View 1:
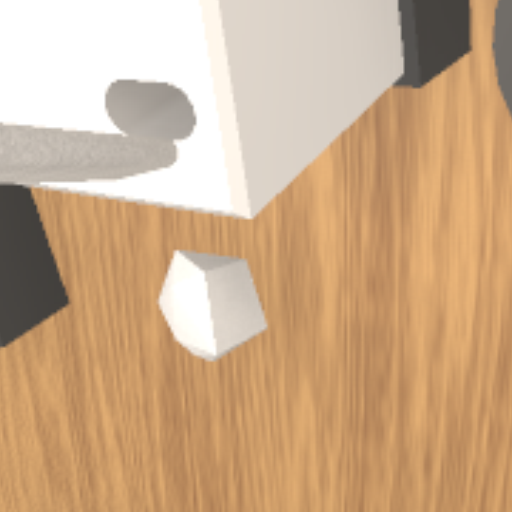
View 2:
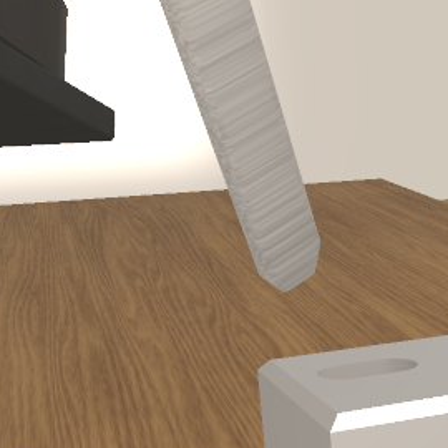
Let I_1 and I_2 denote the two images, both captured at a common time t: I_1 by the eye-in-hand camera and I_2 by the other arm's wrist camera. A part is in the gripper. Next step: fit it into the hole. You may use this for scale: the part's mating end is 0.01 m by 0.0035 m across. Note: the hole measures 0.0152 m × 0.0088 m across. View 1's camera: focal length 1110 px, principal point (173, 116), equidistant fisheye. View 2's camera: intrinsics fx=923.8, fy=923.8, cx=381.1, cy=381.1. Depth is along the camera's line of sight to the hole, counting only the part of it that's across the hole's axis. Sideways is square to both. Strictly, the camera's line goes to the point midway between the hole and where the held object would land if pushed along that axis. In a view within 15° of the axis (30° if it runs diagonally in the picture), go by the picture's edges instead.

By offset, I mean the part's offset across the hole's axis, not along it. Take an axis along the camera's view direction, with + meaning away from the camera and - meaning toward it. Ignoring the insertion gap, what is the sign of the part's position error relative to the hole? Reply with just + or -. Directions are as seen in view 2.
-
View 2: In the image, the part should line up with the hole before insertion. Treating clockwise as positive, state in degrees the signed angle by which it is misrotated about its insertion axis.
-15°
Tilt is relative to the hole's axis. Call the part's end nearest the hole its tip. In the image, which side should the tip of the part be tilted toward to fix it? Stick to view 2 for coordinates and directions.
Left
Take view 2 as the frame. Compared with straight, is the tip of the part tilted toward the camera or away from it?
The tip is tilted 31° away from the camera.
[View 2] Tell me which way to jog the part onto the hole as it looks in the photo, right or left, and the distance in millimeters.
Right, 9.1 millimeters
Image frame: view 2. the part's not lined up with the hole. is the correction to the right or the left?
to the right
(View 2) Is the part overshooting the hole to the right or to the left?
left
